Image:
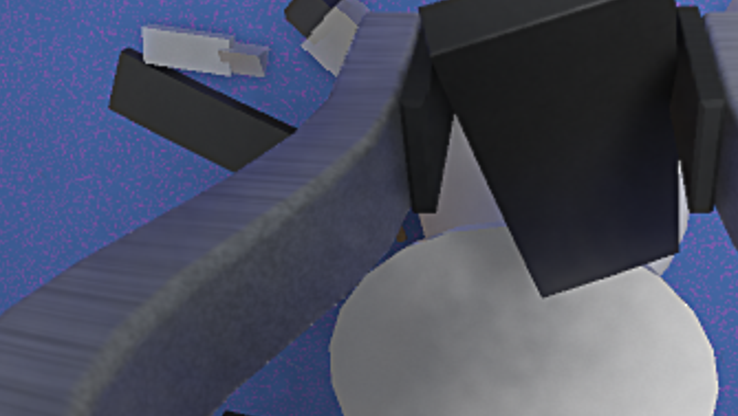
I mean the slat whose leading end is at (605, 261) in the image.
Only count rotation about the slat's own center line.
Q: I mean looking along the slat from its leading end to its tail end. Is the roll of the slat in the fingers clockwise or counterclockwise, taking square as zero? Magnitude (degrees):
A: 17 degrees clockwise

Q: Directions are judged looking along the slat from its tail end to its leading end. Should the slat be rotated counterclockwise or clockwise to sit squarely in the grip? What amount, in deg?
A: 17 degrees clockwise

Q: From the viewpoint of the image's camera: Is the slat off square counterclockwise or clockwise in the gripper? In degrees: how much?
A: 17 degrees counterclockwise

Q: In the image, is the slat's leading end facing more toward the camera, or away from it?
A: away
